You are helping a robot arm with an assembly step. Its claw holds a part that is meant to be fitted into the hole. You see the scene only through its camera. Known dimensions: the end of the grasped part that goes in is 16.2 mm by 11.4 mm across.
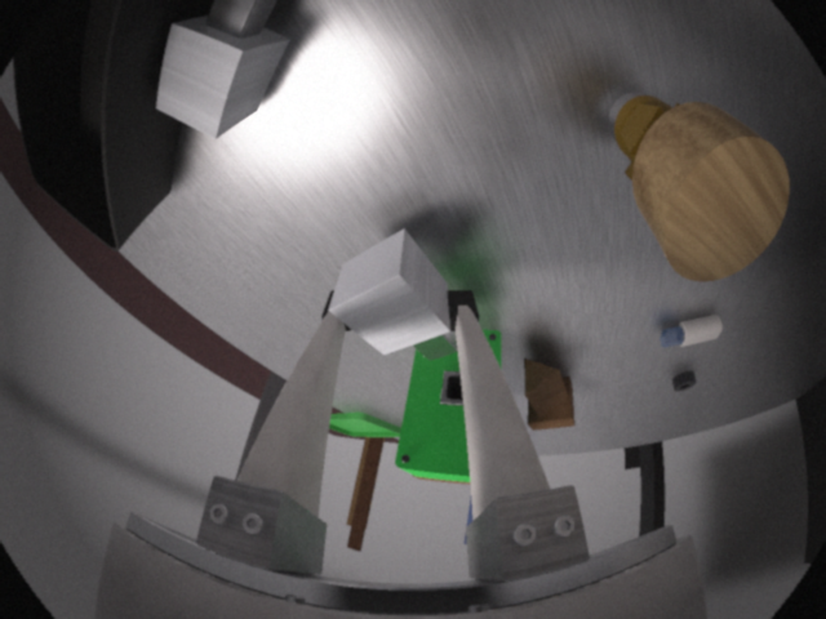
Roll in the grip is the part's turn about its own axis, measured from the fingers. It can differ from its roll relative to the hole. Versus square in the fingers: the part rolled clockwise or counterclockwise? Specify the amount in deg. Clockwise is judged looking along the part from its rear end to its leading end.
3° clockwise

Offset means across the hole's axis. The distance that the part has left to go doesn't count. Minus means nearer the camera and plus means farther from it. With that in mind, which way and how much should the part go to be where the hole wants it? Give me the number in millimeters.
-9 mm

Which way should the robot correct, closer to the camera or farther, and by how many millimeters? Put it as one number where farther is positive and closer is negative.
-9 mm

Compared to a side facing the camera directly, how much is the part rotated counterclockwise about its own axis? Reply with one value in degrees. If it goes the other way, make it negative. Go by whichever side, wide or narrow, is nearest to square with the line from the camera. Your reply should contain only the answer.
-34

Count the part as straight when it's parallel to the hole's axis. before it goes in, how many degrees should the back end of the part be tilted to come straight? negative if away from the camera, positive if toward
+7°

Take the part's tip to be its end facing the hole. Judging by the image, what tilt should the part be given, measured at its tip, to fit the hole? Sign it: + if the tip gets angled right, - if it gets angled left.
-23°

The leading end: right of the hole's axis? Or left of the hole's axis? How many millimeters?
8 mm left

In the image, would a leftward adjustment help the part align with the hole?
No

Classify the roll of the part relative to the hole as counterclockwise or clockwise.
counterclockwise

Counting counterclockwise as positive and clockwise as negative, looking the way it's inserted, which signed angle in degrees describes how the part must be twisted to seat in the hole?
-9°
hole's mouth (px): [464, 387]
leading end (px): [443, 346]
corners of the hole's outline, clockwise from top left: [448, 375], [481, 377], [479, 400], [446, 398]
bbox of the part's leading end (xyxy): [429, 332, 458, 361]
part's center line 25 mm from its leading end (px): [414, 317]
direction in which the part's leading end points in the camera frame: [0.55, 0.58, 0.60]
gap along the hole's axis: 31 mm
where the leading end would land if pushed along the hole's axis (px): [448, 374]
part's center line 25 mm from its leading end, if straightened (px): [438, 316]
